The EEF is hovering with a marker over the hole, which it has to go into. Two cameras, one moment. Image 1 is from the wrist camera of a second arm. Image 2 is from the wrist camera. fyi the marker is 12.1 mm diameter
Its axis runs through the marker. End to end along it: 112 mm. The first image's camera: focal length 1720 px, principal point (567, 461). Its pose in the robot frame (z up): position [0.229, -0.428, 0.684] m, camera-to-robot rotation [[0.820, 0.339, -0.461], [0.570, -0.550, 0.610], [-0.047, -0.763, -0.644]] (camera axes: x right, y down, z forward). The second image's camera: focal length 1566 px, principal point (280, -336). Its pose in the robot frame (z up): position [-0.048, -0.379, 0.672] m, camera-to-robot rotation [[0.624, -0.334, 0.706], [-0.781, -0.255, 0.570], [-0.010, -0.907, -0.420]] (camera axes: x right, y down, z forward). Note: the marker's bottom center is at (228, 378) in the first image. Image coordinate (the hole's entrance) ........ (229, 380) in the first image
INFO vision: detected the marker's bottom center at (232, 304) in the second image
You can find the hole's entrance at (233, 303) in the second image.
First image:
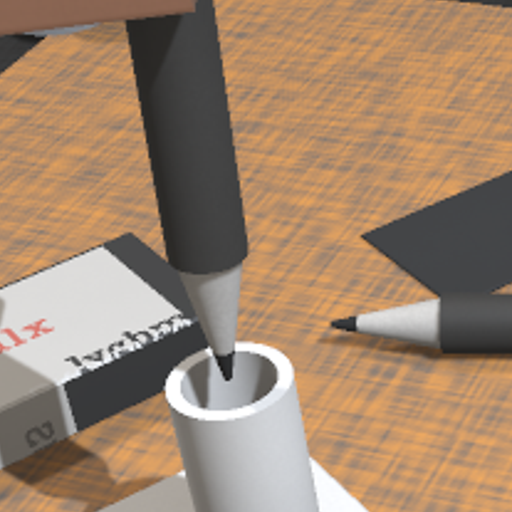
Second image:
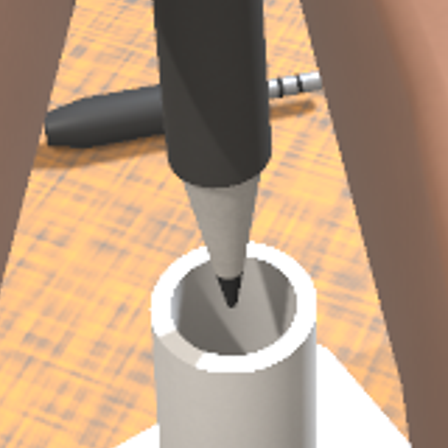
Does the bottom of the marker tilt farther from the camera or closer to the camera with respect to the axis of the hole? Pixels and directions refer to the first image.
Closer

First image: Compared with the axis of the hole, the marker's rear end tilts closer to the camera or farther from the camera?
Farther

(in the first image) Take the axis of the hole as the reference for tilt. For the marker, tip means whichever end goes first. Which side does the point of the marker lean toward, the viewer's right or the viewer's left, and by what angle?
The viewer's left, 2.7°

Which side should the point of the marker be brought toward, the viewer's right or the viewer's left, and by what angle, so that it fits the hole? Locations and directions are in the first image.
The viewer's right, 2.7°

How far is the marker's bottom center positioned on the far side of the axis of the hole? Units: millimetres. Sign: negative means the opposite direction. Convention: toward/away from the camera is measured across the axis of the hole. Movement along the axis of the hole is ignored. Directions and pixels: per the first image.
+0.2
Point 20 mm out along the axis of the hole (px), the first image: (206, 274)
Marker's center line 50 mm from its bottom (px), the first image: (181, 85)
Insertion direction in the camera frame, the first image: [0.05, 0.76, 0.64]
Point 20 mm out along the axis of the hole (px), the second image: (229, 176)
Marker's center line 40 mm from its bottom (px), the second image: (209, 27)
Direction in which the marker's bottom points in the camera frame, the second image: [0.05, 0.92, 0.38]
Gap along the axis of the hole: 0.2 mm
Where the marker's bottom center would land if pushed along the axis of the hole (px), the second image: (232, 305)
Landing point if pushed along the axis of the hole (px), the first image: (228, 379)
